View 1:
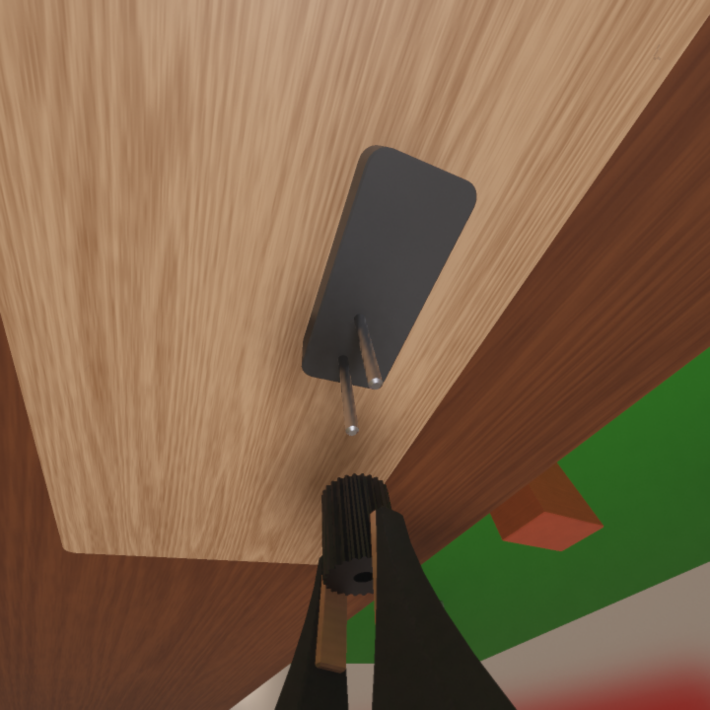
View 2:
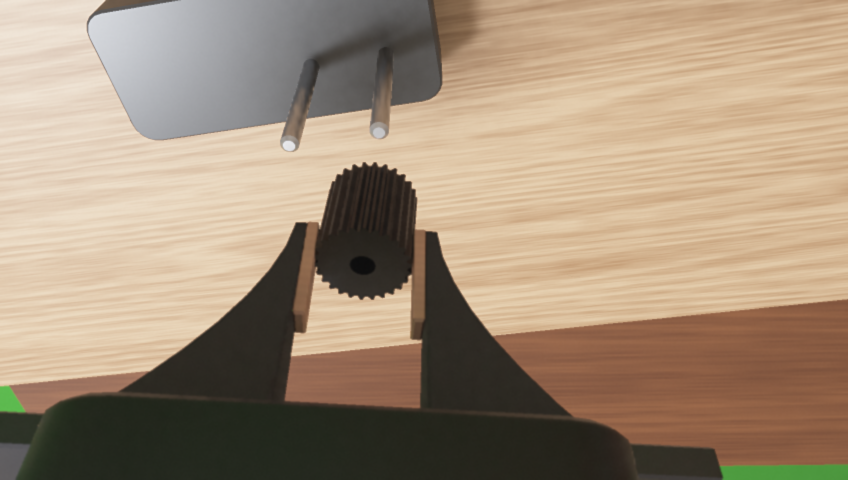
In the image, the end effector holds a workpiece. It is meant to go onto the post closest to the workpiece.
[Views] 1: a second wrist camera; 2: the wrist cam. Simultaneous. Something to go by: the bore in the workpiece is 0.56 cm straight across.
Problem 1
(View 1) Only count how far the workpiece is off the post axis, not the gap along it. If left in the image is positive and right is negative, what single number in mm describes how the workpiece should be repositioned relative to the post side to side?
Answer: -1.8 mm
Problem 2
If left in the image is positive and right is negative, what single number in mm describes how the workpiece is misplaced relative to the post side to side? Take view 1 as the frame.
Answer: +1.8 mm
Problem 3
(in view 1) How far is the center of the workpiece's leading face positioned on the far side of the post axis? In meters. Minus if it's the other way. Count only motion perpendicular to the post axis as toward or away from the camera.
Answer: -0.0015
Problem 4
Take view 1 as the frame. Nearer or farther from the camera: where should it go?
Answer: farther
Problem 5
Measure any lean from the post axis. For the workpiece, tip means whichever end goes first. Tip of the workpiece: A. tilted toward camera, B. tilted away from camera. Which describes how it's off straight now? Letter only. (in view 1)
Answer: B
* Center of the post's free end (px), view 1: (352, 432)
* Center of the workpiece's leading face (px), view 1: (354, 494)
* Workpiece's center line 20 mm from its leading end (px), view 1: (362, 563)
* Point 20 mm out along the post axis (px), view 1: (358, 479)
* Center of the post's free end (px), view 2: (379, 132)
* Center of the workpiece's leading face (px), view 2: (373, 198)
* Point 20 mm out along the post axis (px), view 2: (375, 175)
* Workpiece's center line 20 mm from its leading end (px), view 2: (364, 255)
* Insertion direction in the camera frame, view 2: [-0.01, -0.64, 0.77]
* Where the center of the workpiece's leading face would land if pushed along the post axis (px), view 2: (378, 140)
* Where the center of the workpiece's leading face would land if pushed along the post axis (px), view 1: (347, 430)
